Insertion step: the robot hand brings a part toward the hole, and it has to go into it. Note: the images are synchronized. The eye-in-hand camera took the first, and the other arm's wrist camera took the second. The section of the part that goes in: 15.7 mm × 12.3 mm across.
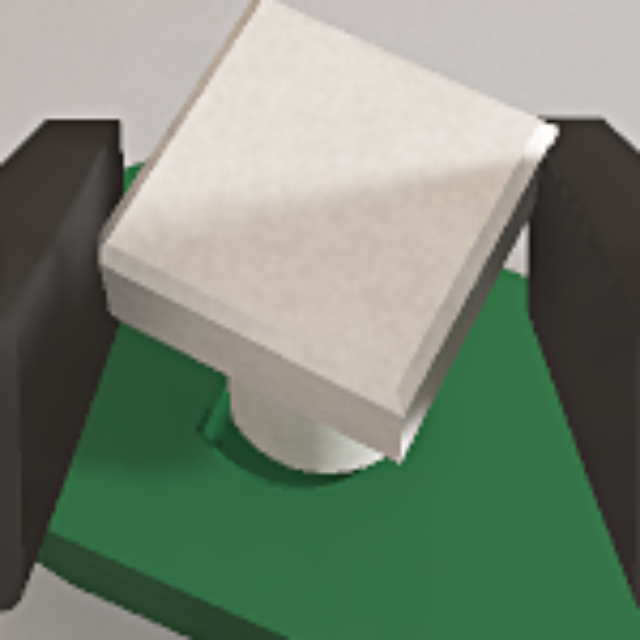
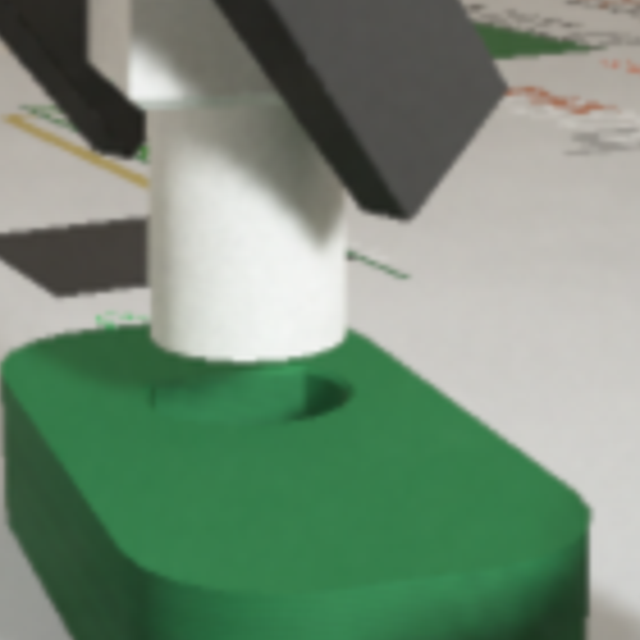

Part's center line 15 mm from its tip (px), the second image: (246, 150)
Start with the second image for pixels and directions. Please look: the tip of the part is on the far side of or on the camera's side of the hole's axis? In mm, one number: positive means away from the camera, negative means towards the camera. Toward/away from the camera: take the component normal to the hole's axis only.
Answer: -3
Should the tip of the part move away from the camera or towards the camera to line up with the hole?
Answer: Away
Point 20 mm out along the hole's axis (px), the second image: (244, 154)
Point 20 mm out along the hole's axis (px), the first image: (294, 268)
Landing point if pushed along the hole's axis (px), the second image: (248, 401)
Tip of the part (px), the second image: (247, 333)
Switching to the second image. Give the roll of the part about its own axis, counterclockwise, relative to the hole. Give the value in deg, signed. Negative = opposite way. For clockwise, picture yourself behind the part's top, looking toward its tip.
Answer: -5
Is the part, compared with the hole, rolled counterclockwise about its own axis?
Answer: No
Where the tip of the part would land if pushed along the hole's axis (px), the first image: (325, 399)
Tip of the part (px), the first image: (326, 371)
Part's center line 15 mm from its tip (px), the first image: (325, 285)
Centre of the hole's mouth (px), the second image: (247, 391)
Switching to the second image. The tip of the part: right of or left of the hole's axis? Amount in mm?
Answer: 0 mm
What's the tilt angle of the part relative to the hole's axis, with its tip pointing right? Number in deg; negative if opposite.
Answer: -1
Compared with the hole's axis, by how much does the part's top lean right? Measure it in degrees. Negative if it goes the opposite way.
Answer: 1
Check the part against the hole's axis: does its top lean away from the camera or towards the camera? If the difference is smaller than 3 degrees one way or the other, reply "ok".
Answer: ok
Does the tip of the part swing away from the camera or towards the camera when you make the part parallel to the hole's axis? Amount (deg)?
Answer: 1 degree away
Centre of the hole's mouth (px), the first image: (297, 377)
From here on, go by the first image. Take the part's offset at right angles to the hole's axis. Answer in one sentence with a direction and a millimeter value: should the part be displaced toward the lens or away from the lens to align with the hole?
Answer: It should be displaced 2 mm away from the lens.
